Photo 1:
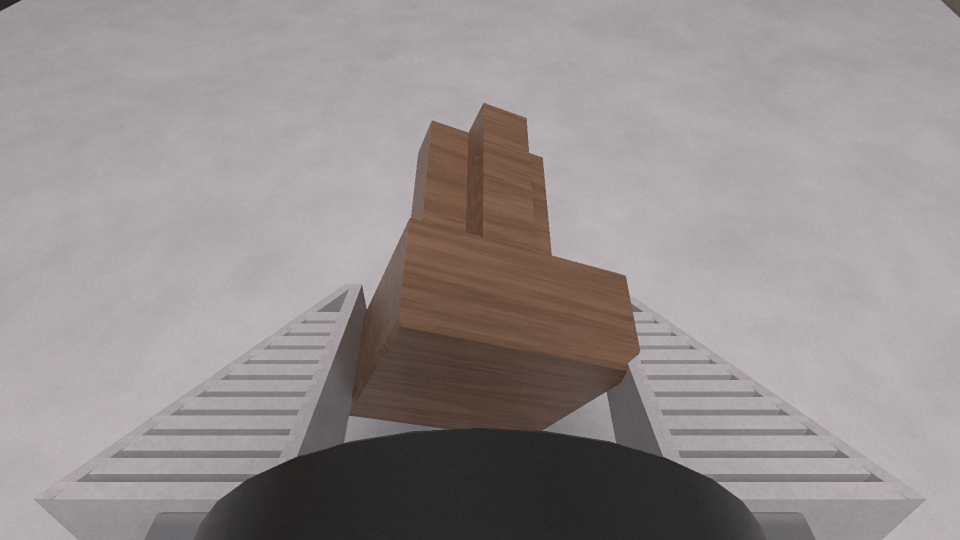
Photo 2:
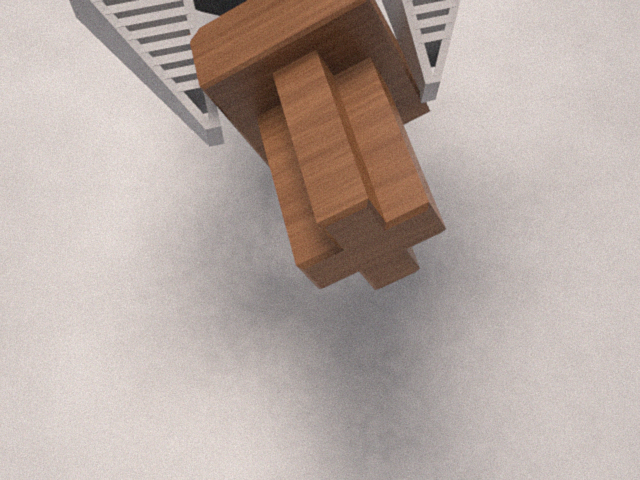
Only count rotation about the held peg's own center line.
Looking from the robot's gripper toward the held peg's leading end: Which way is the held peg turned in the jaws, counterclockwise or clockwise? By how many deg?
Clockwise, 22.7°
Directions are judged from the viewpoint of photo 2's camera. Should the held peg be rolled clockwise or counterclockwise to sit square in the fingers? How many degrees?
Clockwise, 22.7°
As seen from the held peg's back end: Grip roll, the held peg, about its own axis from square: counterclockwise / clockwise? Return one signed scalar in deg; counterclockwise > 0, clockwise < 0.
-22.7
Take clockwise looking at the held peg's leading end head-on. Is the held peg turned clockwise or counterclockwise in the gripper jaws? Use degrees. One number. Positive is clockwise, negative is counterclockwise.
-22.7
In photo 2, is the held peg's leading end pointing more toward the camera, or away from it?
Toward
